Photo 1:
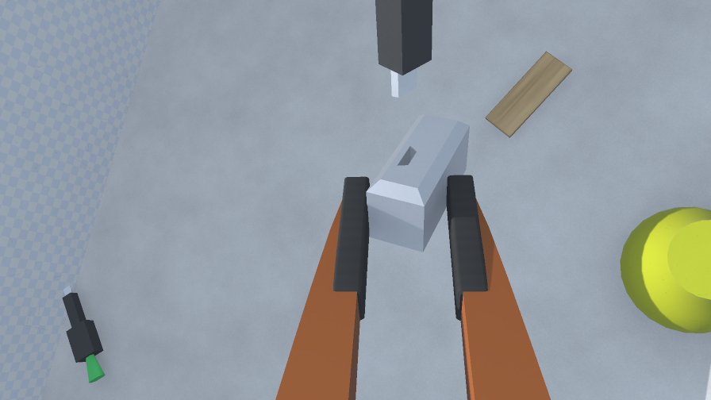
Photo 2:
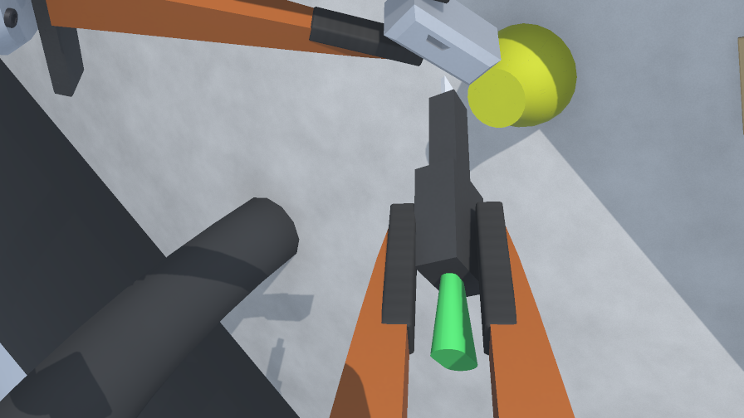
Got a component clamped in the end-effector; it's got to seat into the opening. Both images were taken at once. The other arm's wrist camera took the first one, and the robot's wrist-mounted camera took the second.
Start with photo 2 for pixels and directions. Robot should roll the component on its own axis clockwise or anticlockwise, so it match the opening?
anticlockwise
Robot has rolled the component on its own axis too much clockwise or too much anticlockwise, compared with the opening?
clockwise
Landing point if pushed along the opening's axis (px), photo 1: [405, 150]
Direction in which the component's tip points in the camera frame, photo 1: [0.07, 0.74, 0.67]
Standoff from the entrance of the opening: 15 mm
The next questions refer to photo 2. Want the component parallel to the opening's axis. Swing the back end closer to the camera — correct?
No
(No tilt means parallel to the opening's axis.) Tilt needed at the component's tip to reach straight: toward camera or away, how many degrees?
Toward, 1.5°
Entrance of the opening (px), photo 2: [436, 43]
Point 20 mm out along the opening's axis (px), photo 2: [439, 97]
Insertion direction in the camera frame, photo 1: [0.06, 0.76, 0.64]
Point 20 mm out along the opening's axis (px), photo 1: [408, 77]
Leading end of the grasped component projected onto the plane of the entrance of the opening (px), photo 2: [445, 43]
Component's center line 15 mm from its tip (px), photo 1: [404, 25]
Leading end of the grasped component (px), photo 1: [405, 91]
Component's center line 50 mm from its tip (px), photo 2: [451, 247]
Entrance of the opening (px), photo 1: [408, 156]
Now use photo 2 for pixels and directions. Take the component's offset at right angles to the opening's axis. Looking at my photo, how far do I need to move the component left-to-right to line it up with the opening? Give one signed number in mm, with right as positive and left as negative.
-2 mm
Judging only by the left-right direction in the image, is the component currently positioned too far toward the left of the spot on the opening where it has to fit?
No
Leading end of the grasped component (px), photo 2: [447, 84]
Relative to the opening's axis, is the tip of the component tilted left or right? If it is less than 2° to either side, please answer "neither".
neither
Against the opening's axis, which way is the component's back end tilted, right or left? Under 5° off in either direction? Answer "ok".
ok
